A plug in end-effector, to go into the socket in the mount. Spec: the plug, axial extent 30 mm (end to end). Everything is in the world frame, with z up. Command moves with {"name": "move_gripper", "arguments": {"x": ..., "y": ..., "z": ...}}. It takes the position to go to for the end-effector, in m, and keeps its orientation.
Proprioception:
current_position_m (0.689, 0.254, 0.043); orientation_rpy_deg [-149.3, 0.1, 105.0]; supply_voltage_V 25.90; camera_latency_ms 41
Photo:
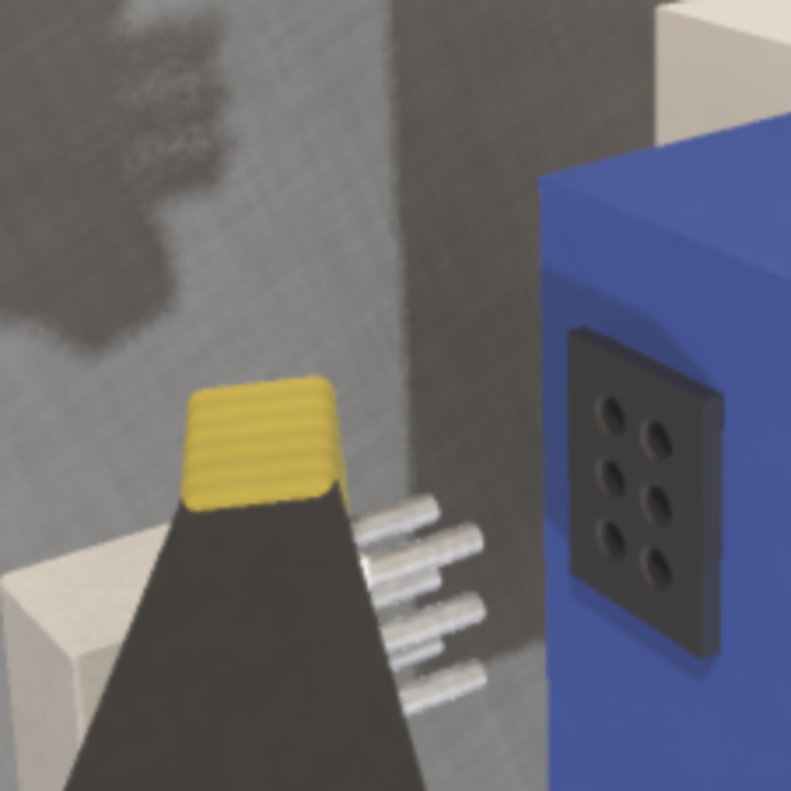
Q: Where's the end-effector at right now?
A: (0.689, 0.254, 0.043)
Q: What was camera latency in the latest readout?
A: 41 ms
